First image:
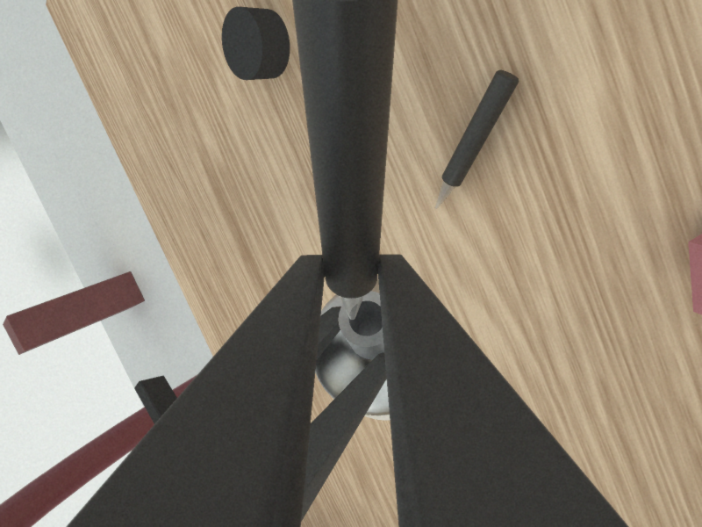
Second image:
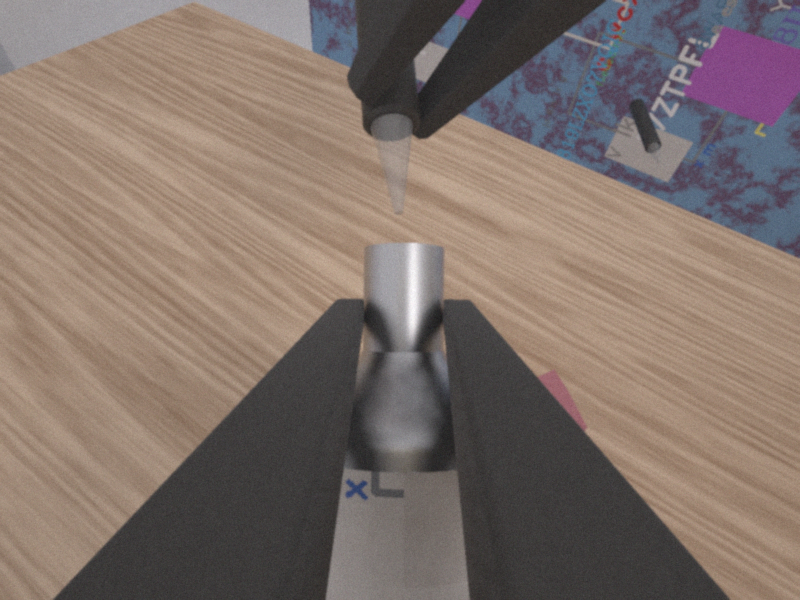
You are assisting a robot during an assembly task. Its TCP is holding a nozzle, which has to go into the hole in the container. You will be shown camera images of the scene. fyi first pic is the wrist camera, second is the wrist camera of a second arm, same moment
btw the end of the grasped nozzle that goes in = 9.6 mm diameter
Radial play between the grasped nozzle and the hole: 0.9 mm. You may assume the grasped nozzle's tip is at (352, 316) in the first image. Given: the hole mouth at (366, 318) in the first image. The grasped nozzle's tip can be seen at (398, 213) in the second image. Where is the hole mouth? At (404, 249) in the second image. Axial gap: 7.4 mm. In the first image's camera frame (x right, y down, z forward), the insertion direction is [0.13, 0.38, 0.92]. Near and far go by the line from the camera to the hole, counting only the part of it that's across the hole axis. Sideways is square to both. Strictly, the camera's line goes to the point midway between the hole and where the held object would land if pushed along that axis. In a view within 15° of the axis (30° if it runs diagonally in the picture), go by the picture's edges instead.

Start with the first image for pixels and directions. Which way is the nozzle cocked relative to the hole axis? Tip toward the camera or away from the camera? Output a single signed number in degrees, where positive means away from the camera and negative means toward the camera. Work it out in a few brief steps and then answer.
Tip at (352, 316)
50 mm back along its center line: (349, 200)
If it were straight, that would be at (317, 246)
The difference has a component of 33.3 px away from the camera
At about 4.51 px/mm, that's 33.3 / 4.51 = 7.4 mm
Its tail end leans asin(7.4 / 50) = 9° that way, so its tip points toward the camera
Answer: -9
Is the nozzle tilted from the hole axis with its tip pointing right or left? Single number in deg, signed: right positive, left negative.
-11
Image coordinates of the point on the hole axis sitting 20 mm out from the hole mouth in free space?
(359, 298)
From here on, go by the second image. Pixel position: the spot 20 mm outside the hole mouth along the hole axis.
(404, 161)
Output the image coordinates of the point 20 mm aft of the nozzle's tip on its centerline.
(392, 133)
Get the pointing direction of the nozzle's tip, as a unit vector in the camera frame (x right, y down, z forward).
[0.07, 0.96, -0.26]
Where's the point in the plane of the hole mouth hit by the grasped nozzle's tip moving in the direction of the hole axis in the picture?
(398, 246)
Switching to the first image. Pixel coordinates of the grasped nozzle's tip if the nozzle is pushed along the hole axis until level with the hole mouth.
(355, 322)
